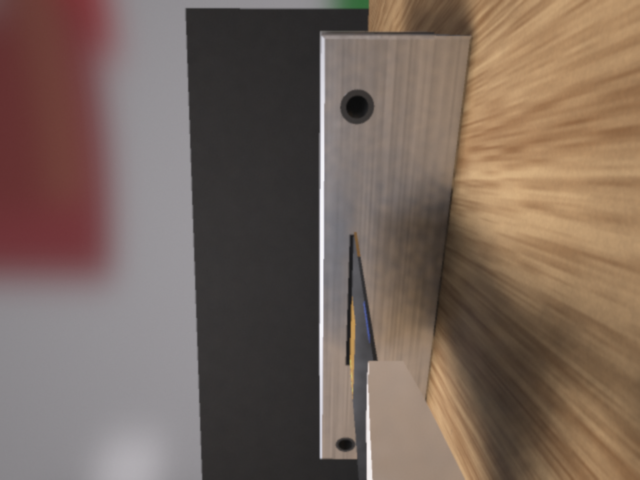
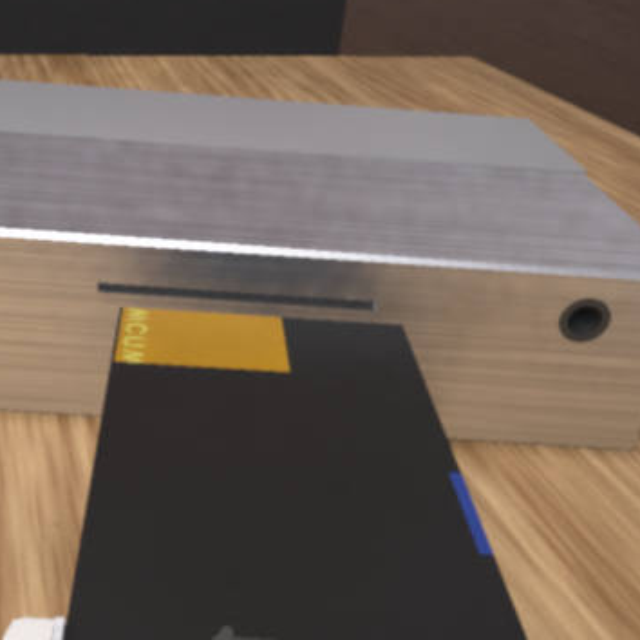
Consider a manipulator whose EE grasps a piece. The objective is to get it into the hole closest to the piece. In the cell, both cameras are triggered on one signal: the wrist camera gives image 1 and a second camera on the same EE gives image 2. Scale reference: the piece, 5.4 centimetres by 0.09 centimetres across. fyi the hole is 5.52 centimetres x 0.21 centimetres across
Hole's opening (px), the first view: (350, 304)
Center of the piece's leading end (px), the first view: (353, 303)
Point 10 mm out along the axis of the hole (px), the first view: (351, 320)
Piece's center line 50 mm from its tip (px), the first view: (364, 411)
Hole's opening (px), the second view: (237, 296)
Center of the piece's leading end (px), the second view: (261, 317)
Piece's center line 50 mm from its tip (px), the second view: (284, 512)
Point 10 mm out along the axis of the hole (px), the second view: (239, 324)
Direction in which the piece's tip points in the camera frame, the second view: [0.01, -0.41, 0.91]
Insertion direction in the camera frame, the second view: [0.01, -0.41, 0.91]
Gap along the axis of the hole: 6.3 mm
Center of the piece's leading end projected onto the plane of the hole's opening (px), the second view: (259, 300)
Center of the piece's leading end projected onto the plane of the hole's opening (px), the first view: (352, 294)
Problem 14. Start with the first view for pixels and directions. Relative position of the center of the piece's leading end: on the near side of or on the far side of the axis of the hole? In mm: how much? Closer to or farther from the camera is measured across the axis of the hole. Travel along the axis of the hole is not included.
Near side, 4.3 mm
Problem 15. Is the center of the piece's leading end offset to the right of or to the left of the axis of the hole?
Right
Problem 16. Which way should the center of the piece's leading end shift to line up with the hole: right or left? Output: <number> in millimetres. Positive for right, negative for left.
-1.0
